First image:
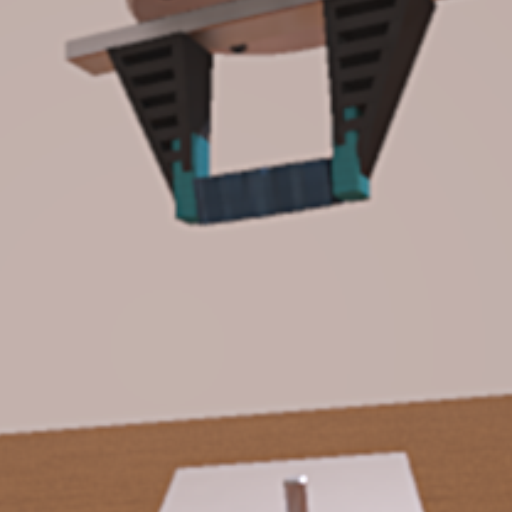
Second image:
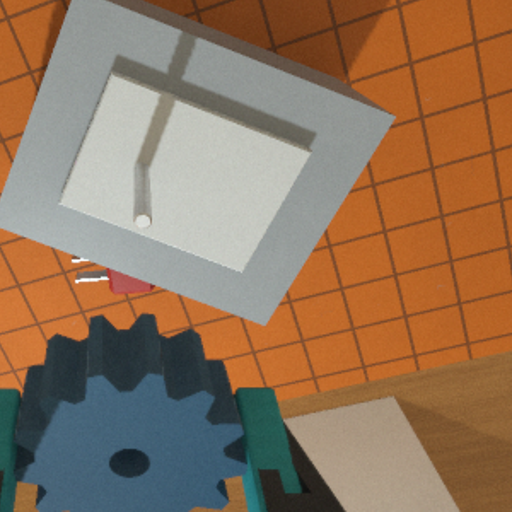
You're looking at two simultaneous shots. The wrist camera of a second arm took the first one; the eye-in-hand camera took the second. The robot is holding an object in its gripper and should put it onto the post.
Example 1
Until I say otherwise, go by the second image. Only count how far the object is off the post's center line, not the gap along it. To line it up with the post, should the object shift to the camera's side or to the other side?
the other side
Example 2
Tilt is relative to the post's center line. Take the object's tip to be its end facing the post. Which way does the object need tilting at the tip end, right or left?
Right
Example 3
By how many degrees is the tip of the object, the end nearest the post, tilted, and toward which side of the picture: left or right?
3° to the left
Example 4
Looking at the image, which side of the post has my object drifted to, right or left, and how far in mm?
Left, 3.9 mm
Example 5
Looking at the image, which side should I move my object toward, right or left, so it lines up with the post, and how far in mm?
Right, 3.9 mm
